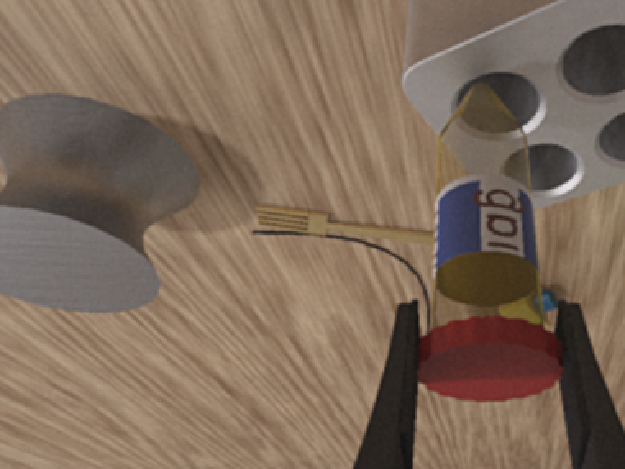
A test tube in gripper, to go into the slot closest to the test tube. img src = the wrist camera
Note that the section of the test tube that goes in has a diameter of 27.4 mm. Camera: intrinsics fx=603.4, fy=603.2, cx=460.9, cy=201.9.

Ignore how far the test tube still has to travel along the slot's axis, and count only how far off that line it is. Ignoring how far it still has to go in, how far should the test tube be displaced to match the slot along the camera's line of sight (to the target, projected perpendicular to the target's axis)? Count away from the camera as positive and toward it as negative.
+9 mm
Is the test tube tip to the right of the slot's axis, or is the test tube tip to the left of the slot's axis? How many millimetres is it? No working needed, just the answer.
6 mm left
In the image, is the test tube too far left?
Yes
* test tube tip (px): (480,90)
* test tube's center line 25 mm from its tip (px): (482,144)
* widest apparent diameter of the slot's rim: 84 px
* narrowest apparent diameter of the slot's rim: 61 px
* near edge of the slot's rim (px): (497,76)
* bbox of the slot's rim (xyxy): [456, 76, 540, 137]
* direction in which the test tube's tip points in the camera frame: [0.00, -0.78, 0.63]
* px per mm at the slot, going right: 2.9
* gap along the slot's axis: 1 mm
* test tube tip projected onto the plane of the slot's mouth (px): (480,89)
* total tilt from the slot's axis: 1°
